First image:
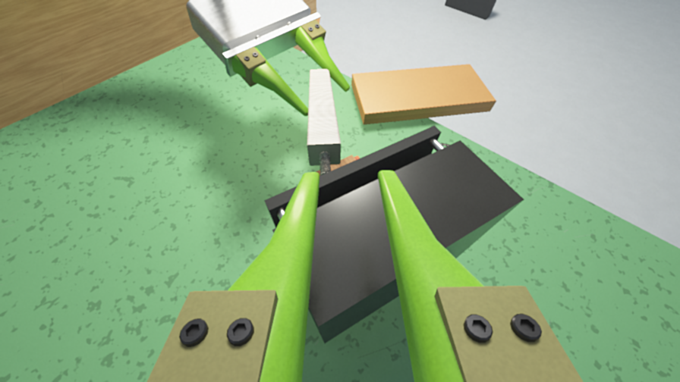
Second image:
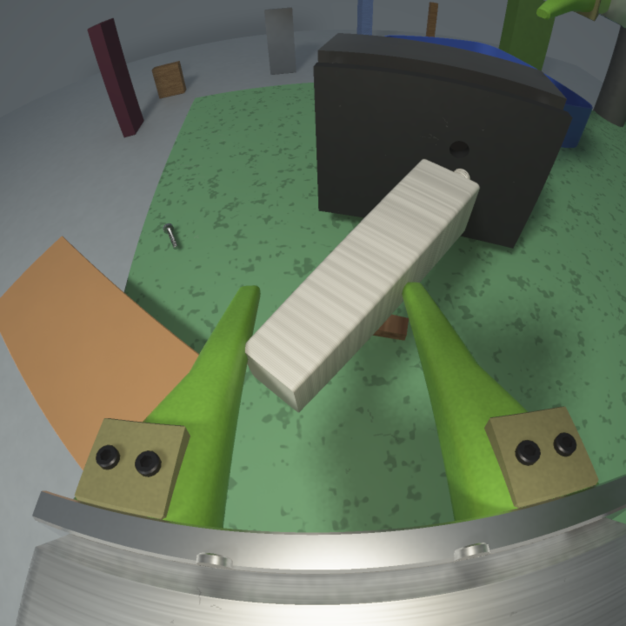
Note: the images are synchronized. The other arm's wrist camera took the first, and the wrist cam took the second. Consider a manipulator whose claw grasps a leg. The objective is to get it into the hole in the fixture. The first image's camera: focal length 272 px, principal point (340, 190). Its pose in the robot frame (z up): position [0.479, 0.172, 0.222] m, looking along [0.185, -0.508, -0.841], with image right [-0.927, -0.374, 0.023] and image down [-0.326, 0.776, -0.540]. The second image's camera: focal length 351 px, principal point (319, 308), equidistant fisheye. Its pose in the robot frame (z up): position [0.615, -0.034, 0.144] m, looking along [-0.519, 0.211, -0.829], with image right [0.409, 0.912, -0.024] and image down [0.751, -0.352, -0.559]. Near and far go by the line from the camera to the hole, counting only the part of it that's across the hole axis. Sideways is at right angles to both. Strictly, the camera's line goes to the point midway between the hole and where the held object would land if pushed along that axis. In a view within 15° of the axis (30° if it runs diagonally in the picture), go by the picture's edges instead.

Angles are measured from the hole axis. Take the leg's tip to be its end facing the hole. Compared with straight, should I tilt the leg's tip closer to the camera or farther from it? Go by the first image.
Farther from the camera.
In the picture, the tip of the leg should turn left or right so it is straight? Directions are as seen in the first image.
right
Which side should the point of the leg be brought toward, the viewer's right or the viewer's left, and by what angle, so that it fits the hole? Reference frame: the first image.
The viewer's right, 24°
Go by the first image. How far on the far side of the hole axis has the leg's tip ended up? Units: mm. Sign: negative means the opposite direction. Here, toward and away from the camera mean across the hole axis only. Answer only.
1.8
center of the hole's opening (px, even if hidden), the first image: (340, 195)
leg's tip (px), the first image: (325, 175)
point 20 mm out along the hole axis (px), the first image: (326, 174)
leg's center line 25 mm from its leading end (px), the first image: (324, 149)
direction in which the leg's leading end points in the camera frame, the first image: [0.08, 0.84, -0.54]
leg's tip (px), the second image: (461, 176)
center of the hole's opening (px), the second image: (459, 149)
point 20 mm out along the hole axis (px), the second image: (462, 171)
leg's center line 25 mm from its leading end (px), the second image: (437, 203)
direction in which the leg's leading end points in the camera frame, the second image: [0.63, -0.65, 0.42]
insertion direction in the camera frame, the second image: [0.24, -0.81, 0.54]
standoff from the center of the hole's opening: 20.7 mm
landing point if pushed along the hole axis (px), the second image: (459, 153)
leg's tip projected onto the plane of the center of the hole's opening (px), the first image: (340, 197)
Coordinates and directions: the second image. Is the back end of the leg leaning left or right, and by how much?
Left, 24°
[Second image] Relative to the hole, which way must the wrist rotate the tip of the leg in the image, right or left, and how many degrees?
Left, 24 degrees
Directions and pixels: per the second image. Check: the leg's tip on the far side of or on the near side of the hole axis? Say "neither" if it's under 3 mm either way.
neither
